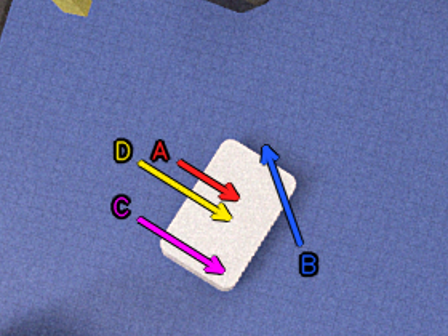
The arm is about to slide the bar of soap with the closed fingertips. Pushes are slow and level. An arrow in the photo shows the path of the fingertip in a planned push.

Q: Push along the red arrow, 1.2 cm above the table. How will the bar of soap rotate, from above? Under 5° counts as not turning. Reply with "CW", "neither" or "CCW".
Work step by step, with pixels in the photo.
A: The push goes from (180, 162) to (236, 197).
In the photo, it goes mostly right.
The center of mass is at (227, 215).
The push's line passes above the center of mass.
Pushing right, above the center of mass, turns it clockwise.
Answer: CW
